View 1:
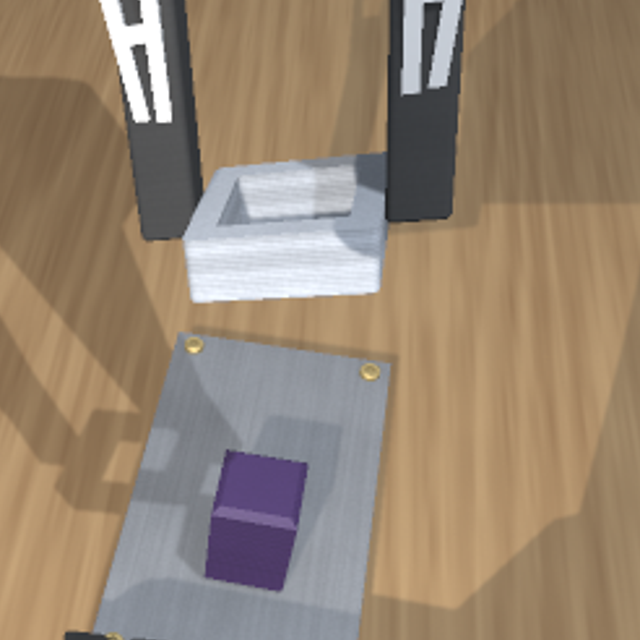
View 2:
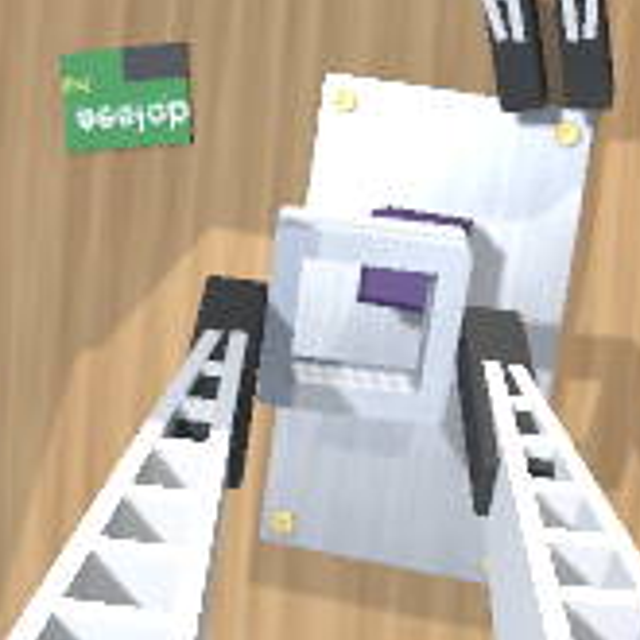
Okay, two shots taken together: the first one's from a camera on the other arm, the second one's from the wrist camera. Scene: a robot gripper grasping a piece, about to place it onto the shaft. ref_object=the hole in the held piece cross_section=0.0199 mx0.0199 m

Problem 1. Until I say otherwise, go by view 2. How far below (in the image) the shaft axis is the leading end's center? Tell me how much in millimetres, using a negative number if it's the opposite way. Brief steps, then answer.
Leading end at (361, 304), shaft at (407, 265)
Gap along the axis ≈ 58.0 mm
Pushed straight on, it lands at (412, 271)
Its miss has a component of 6.5 px toward the bottom of the picture
Scale that way ≈ 5.0 px/mm
Offset = 6.5 / 5.0 = 1.3 mm
Final answer: 1.3

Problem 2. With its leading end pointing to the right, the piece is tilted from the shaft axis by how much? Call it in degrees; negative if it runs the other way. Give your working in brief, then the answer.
Leading end at (361, 304)
10 mm back along its center line: (362, 328)
If it were straight, that would be at (349, 311)
The difference has a component of 11.9 px to the right
At about 6.62 px/mm, that's 11.9 / 6.62 = 1.8 mm
Its back end leans asin(1.8 / 10) = 10° that way, so its leading end points to the left
Final answer: -10

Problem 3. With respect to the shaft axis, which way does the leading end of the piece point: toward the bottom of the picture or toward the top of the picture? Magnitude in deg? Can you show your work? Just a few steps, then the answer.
Leading end at (361, 304)
10 mm back along its center line: (362, 328)
If it were straight, that would be at (349, 311)
The difference has a component of 17.1 px toward the bottom of the picture
At about 6.67 px/mm, that's 17.1 / 6.67 = 2.6 mm
Its back end leans asin(2.6 / 10) = 15° that way, so its leading end points toward the top of the picture
Final answer: up, 15°
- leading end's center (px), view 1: (293, 257)
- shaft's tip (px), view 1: (261, 484)
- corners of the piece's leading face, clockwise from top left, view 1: (222, 226), (390, 213), (379, 294), (189, 304)
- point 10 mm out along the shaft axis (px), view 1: (266, 454)
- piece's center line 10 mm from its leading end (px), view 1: (290, 195)
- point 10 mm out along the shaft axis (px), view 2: (399, 269)
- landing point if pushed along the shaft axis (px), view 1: (256, 479)
